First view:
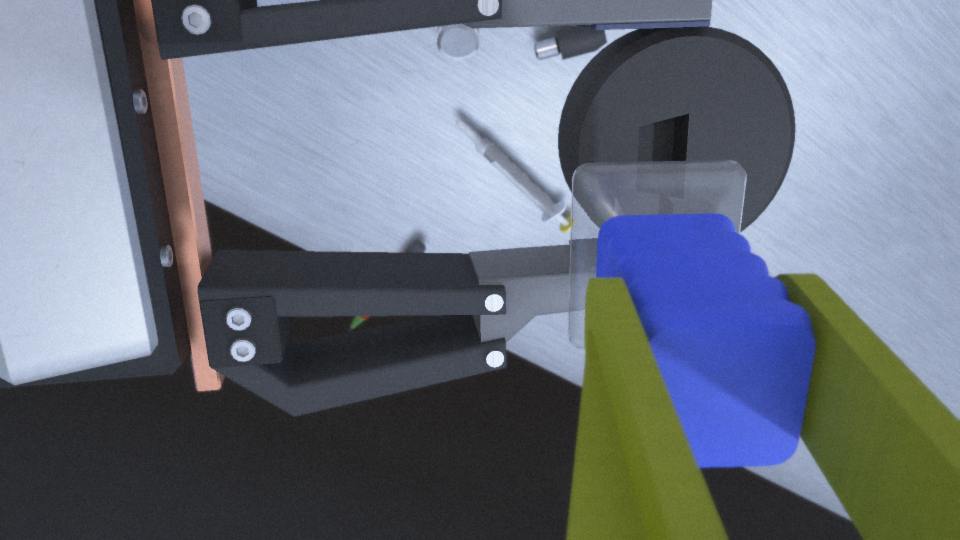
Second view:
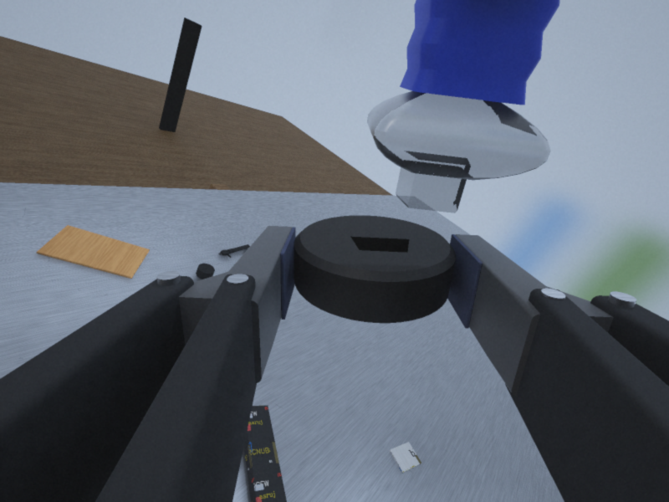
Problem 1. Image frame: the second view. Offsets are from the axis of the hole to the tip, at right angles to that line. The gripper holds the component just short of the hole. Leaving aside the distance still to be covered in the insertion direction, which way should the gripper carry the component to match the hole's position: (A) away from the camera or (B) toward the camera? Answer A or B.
A
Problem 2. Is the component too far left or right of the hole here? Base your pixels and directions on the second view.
right
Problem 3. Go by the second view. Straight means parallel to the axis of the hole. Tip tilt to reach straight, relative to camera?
4° toward the camera.
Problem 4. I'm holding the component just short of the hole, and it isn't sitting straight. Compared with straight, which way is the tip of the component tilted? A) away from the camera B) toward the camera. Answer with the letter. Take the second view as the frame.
A
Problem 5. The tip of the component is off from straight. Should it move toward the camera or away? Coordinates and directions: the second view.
toward
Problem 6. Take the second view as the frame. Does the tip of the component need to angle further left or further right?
Further right
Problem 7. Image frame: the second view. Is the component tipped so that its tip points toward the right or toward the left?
Its tip points toward the left.
